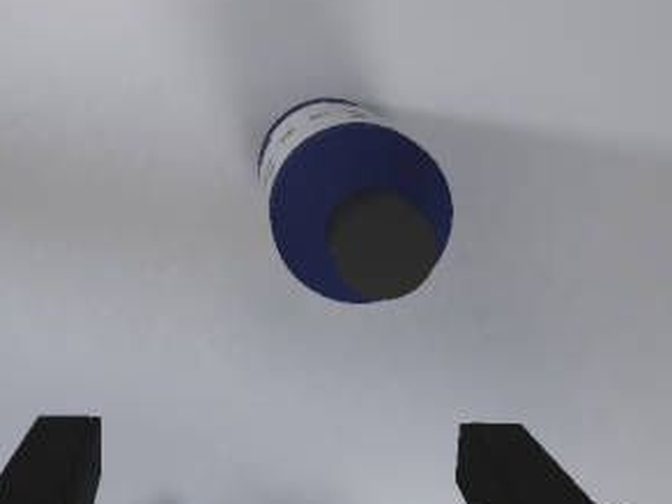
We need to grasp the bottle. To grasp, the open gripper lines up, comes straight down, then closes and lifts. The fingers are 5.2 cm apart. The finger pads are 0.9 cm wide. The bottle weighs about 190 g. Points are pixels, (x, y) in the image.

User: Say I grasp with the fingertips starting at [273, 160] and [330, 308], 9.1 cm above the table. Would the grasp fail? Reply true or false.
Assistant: true
